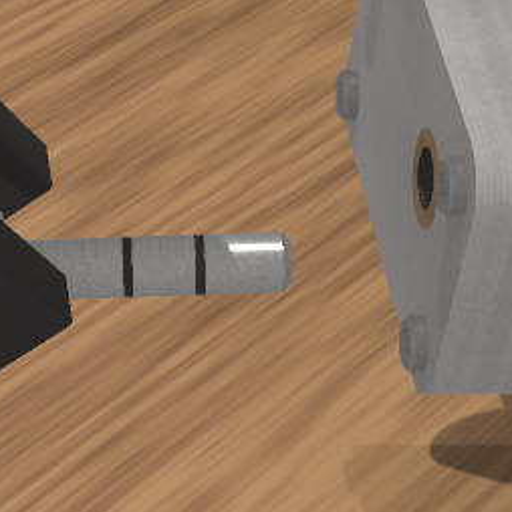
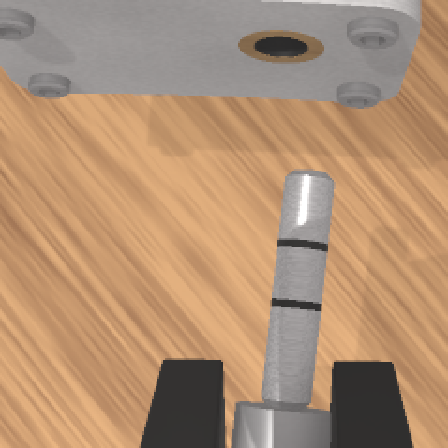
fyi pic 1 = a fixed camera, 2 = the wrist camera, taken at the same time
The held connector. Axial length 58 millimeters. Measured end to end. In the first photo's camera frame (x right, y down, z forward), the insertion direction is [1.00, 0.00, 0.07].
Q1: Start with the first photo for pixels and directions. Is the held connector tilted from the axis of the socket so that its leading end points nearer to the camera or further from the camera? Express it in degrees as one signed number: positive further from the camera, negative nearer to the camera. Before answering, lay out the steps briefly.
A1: Leading end at (290, 261)
20 mm back along its center line: (98, 268)
If it were straight, that would be at (99, 261)
The difference has a component of 2.1 px further from the camera
At about 0.98 px/mm, that's 2.1 / 0.98 = 2.1 mm
Its back end leans asin(2.1 / 20) = 6° that way, so its leading end points nearer to the camera
Answer: -6
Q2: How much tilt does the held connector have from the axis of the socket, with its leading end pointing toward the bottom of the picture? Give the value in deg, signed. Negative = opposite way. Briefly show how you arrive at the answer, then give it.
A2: Leading end at (290, 261)
20 mm back along its center line: (98, 268)
If it were straight, that would be at (99, 261)
The difference has a component of 6.9 px toward the bottom of the picture
At about 9.57 px/mm, that's 6.9 / 9.57 = 0.7 mm
Its back end leans asin(0.7 / 20) = 2° that way, so its leading end points toward the top of the picture
Answer: -2
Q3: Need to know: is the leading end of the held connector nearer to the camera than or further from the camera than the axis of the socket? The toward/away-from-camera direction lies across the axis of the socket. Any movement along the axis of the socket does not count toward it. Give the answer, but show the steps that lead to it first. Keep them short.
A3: The first photo: leading end at (290, 261), socket at (425, 178)
The second photo: leading end at (310, 172), socket at (281, 47)
Let g be the gap along the axis, d the offset away from the first photo's camera, and s the offset downward in the first photo
s ≈ 8.8 mm
In the first photo it looks 13.8 mm out along the axis: 0.97 g + 0.26 d - 0.01 s = 13.8
In the second photo it looks 4.6 mm across the axis (right is positive): -0.74 d + 0.67 s = 4.6
Solving: g = 13.8 mm, d = 1.8 mm
Answer: further
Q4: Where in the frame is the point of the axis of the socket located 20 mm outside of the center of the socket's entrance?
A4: (235, 177)
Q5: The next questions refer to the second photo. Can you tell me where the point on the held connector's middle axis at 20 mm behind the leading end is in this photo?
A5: (293, 328)
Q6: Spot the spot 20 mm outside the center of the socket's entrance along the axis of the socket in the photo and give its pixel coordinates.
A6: (272, 203)
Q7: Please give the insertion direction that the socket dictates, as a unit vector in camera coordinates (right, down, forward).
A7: [0.05, -1.00, 0.02]
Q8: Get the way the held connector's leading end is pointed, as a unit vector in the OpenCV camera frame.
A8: [0.11, -0.99, -0.08]
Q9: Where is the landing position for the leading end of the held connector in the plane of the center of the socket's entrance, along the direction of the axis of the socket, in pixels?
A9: (315, 71)
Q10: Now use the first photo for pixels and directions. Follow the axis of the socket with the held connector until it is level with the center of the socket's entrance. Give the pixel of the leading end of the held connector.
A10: (420, 262)
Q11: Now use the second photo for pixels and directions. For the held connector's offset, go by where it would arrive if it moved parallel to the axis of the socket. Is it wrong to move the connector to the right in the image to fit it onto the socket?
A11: Yes
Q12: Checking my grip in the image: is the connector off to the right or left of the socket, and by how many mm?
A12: Right, 4.4 mm
